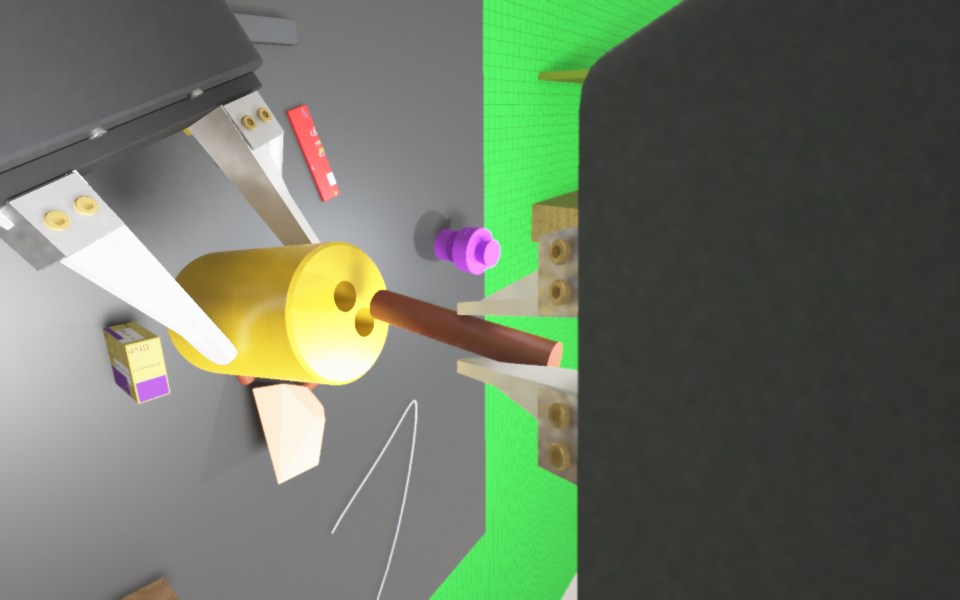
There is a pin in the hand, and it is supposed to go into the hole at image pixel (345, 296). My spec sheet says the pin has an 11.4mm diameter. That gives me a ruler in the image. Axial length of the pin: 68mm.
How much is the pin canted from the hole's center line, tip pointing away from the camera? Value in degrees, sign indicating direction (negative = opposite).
3
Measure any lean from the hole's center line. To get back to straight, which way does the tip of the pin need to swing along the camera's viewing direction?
Toward the camera
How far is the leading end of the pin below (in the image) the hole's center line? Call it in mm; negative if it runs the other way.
3.0
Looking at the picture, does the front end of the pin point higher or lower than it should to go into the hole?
higher
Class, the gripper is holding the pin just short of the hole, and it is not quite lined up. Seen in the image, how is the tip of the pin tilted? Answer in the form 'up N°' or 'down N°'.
up 14°
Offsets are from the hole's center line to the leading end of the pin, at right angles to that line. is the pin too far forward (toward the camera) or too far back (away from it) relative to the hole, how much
too far back, 4.5 mm
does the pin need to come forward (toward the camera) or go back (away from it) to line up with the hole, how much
forward, 4.5 mm
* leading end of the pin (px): (380, 304)
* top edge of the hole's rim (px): (345, 280)
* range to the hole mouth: 17.3 cm
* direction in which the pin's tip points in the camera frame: [-0.85, -0.25, 0.47]
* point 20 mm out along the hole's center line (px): (389, 295)
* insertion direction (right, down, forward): [-0.90, 0.00, 0.45]
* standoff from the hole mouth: 12.5 mm
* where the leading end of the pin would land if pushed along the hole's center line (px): (354, 304)
